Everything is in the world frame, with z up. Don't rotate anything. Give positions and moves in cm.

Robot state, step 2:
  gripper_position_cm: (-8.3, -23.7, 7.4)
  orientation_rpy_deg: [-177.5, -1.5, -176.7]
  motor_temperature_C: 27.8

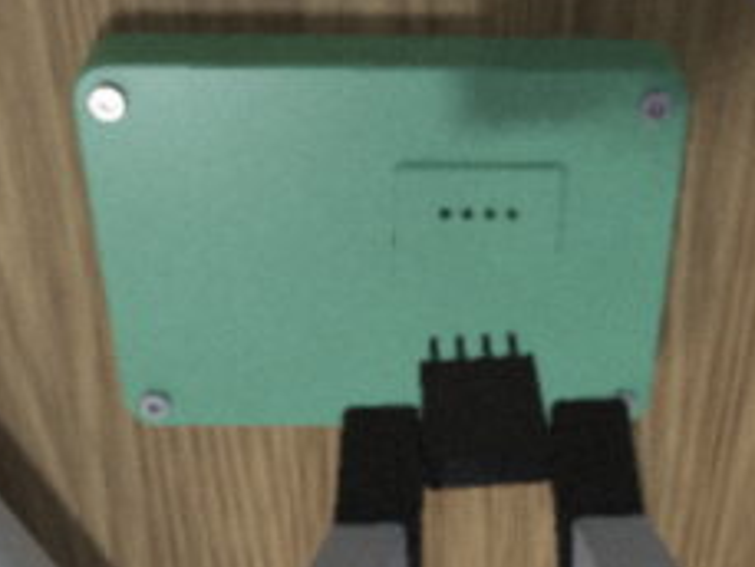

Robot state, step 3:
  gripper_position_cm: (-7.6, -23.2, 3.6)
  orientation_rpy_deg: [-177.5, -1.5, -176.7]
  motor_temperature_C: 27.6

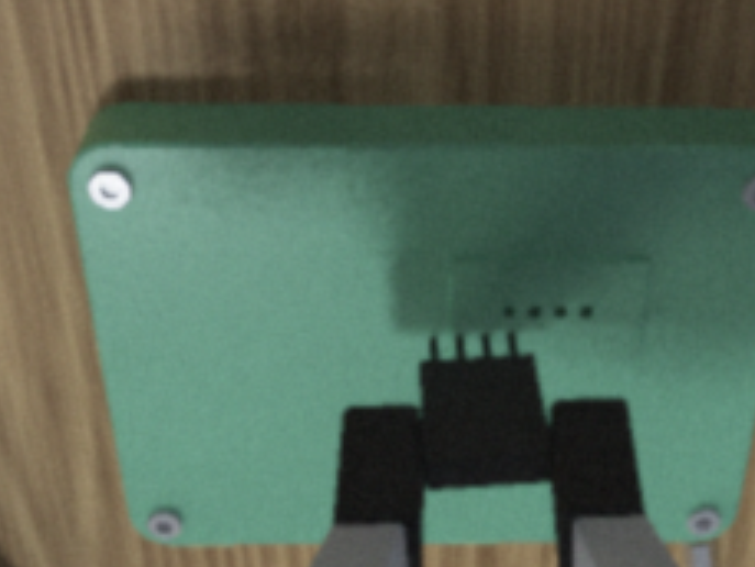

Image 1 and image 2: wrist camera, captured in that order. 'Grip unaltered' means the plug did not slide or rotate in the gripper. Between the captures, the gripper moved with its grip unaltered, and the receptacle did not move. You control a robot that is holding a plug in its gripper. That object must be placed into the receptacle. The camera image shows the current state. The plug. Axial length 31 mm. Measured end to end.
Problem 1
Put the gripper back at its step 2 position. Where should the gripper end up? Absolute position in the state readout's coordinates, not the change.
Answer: (-8.3, -23.7, 7.4)
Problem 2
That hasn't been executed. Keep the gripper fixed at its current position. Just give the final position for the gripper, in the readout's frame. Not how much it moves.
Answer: (-7.6, -23.2, 3.6)
